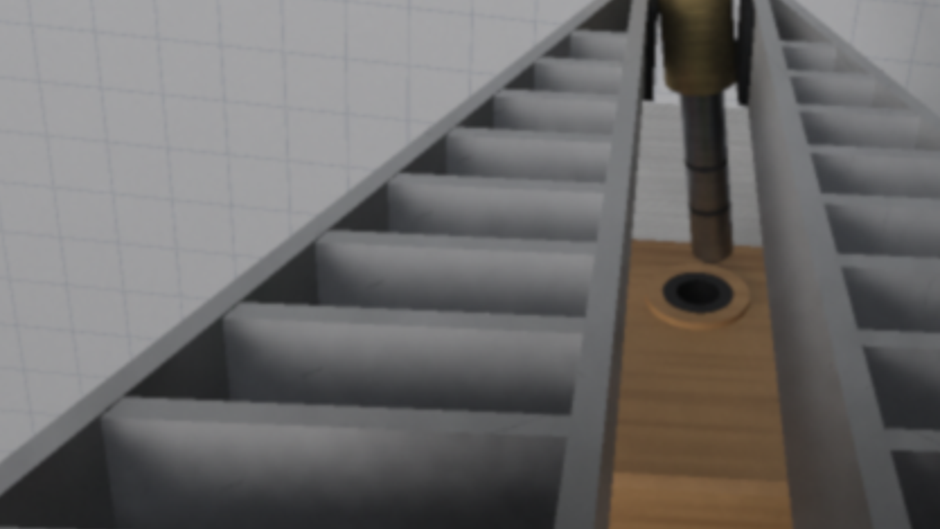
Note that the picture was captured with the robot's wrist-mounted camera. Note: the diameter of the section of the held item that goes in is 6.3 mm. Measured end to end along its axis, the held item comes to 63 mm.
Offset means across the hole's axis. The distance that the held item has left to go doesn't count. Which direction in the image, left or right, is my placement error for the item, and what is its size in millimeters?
Right, 2 mm
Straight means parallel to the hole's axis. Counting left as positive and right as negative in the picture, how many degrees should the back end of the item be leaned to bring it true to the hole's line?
-6.7°
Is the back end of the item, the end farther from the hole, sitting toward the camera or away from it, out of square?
Toward the camera
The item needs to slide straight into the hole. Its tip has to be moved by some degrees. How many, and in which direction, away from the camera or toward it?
2.3 degrees, toward the camera.
